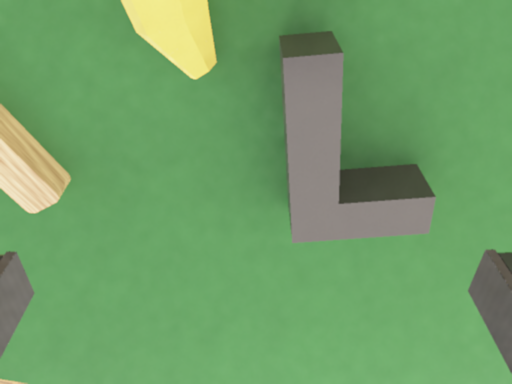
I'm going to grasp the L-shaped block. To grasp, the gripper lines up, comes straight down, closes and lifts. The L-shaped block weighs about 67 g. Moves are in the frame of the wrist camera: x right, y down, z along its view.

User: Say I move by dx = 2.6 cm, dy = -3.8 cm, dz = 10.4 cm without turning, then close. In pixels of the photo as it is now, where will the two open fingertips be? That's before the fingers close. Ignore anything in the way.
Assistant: (207, 143) and (415, 143)

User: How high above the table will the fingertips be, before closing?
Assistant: 0.7 cm

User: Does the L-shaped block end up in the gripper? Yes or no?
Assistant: Yes

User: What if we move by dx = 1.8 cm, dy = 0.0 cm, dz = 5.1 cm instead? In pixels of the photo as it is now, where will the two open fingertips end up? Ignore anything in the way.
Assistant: (164, 243) and (451, 241)
